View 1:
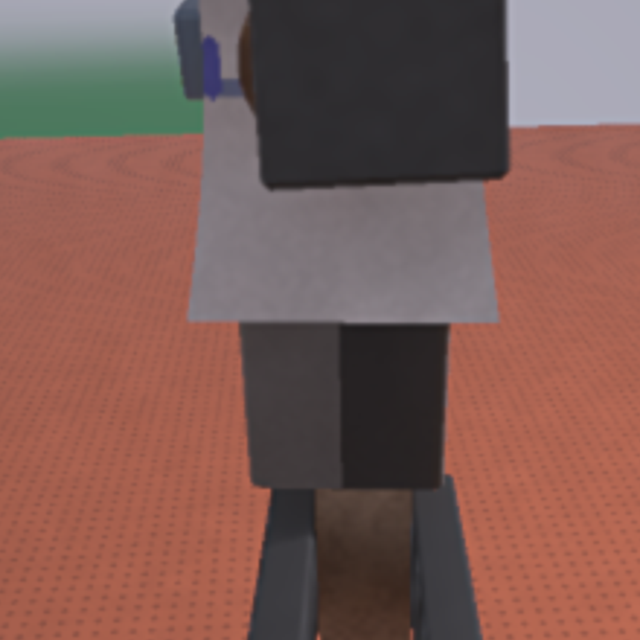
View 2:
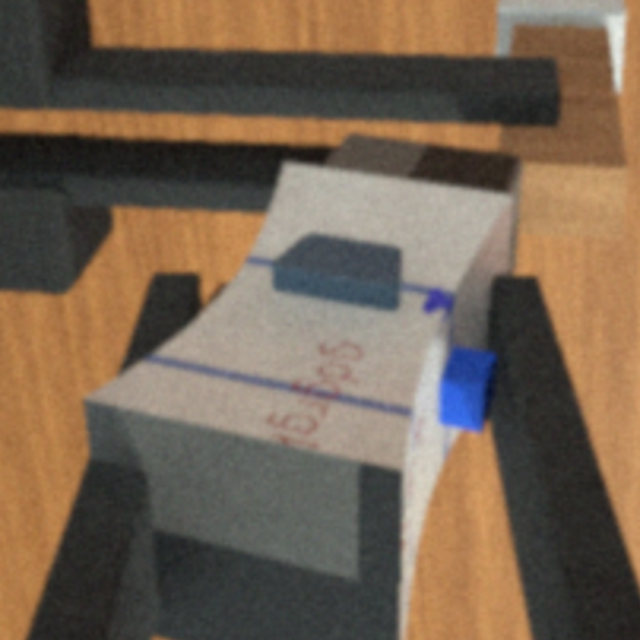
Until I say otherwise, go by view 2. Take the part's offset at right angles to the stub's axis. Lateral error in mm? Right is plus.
-13 mm
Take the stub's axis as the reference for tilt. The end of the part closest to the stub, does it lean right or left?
It leans right.
